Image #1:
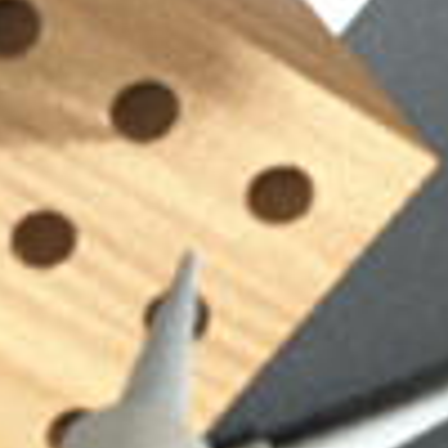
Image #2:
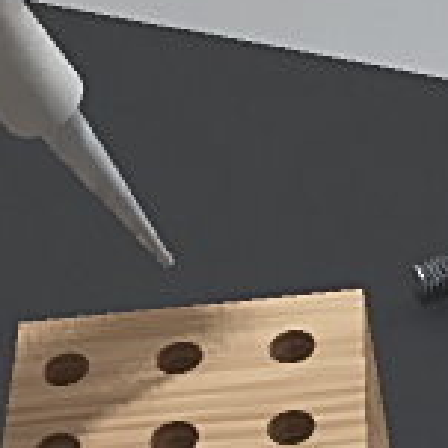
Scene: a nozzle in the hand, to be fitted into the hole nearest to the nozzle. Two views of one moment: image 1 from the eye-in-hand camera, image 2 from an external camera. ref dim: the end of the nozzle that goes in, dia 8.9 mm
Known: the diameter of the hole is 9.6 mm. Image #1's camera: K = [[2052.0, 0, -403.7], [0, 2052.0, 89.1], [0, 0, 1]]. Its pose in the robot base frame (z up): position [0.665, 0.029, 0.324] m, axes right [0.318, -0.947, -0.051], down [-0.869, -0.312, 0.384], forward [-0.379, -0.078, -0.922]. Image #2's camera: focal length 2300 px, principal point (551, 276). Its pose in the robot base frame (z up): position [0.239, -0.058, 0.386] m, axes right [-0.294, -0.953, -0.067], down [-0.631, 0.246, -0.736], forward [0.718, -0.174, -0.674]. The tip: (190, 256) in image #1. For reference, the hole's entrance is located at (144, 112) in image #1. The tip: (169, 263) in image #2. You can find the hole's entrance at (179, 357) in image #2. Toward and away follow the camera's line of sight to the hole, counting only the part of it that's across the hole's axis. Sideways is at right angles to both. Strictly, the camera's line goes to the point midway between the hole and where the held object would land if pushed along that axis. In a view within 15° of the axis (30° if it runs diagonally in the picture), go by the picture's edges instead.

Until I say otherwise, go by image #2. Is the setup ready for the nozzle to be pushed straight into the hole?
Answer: No. Tilt the nozzle's back end 17° right and 6° farther from the camera, pivoting on its tip. Move the nozzle 2 mm left and 6 mm farther from the camera. Then push it straight in.
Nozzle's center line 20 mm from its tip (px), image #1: (171, 332)
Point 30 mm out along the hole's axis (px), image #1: (193, 210)
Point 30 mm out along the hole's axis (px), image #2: (151, 247)
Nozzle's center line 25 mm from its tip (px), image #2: (108, 185)
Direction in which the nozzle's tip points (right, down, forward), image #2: [0.31, 0.56, 0.77]
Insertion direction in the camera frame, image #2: [0.07, 0.74, 0.67]
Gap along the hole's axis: 30 mm
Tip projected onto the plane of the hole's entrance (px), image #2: (196, 374)
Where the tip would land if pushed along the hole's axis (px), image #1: (142, 154)
